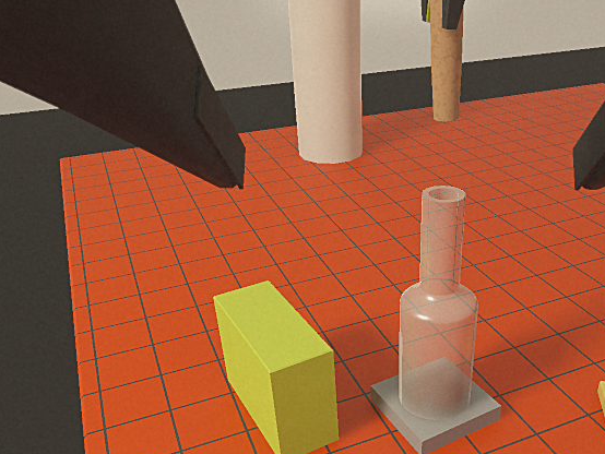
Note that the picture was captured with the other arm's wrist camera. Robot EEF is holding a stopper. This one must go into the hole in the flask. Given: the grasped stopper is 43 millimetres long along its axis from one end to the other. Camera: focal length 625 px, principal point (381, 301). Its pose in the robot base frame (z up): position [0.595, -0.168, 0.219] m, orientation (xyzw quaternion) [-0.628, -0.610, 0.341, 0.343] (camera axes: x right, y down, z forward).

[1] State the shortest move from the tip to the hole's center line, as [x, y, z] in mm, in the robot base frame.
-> [0.8, 0.3, 0.0]

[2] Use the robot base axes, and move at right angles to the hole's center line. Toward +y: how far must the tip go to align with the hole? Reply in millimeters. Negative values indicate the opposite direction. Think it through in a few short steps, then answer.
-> Move to the right ≈ 0.4 mm, along [0.12, 0.99, 0.00]
Move away from the viewer ≈ -0.7 mm, along [-0.99, 0.12, 0.00]
y: 0.4 × 0.99 + -0.7 × 0.12 = 0.3 mm
So: +0.3

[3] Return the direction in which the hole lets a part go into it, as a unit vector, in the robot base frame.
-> [0.00, 0.00, -1.00]

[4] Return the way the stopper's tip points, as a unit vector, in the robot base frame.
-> [0.03, 0.04, -1.00]

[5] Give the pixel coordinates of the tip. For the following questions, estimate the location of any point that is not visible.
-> (446, 118)

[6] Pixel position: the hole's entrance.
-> (443, 193)

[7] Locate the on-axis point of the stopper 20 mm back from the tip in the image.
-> (446, 64)

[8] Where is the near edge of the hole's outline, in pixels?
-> (443, 199)

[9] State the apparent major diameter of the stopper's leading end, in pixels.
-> 25 px

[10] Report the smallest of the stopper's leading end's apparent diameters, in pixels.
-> 6 px

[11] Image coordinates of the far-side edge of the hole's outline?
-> (444, 188)

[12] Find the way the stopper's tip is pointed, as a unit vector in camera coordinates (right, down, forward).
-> [0.05, 0.86, 0.51]

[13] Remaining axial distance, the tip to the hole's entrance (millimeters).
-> 31.1 mm

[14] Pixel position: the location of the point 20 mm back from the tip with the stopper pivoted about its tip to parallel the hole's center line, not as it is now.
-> (448, 64)

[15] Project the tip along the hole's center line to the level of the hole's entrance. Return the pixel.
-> (442, 193)

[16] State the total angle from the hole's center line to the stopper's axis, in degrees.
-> 3°
